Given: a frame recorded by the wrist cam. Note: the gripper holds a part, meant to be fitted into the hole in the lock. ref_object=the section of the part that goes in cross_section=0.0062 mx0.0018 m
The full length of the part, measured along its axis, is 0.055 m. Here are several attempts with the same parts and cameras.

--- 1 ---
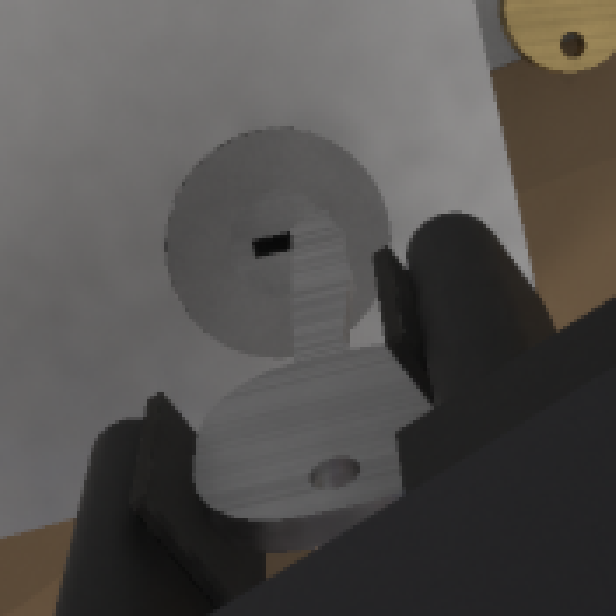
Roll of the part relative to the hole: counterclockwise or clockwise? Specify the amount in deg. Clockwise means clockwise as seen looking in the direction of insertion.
4° counterclockwise

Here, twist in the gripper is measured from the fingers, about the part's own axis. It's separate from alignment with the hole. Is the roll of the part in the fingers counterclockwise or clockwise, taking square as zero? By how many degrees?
21° clockwise

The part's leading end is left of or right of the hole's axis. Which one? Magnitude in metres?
0.0025 m right

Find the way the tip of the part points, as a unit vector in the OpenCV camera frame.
[-0.01, -0.27, 0.96]

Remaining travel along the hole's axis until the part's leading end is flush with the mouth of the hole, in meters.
Unclear when looking along the axis: roughly 0.0000 to 0.0140 m. A side view would help.

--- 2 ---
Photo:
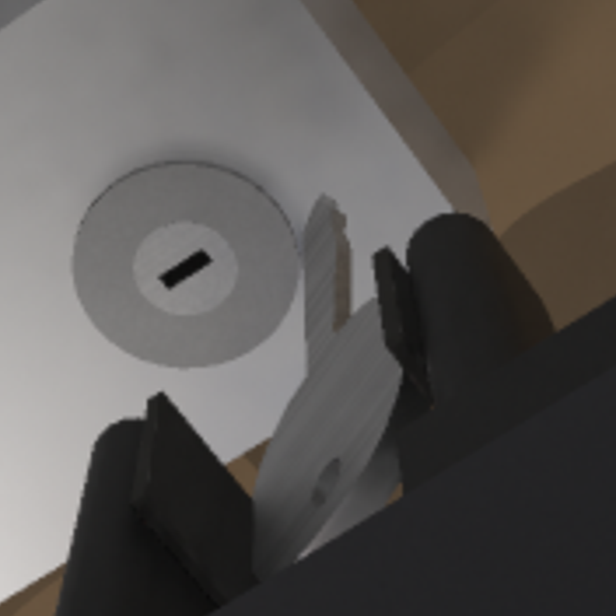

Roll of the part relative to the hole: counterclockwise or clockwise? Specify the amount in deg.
23° counterclockwise

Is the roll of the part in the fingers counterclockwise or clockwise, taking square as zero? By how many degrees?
23° counterclockwise

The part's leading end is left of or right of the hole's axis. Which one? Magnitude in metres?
0.0154 m right

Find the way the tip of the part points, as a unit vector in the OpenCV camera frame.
[-0.01, -0.31, 0.95]

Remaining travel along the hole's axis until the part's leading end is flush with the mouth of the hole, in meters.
0.0082 m

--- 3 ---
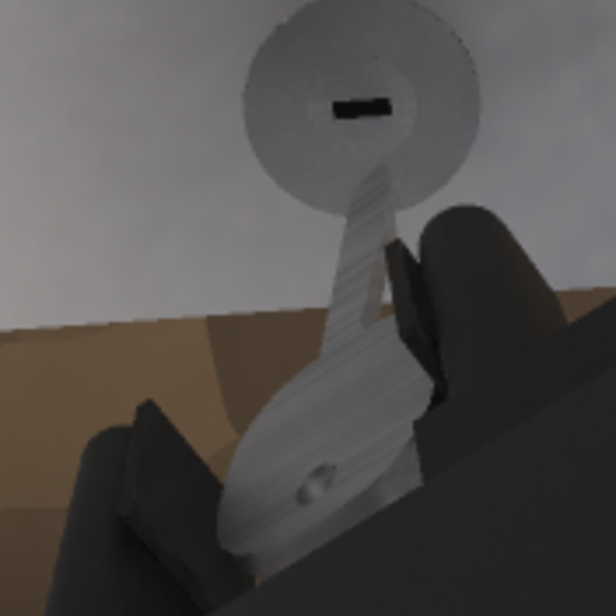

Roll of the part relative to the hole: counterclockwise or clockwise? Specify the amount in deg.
35° counterclockwise

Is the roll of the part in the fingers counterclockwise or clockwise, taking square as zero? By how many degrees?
5° counterclockwise

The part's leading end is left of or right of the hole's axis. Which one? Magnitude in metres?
0.0013 m right

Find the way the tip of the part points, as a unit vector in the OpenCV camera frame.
[0.13, -0.39, 0.91]

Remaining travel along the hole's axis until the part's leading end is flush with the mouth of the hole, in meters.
0.0076 m
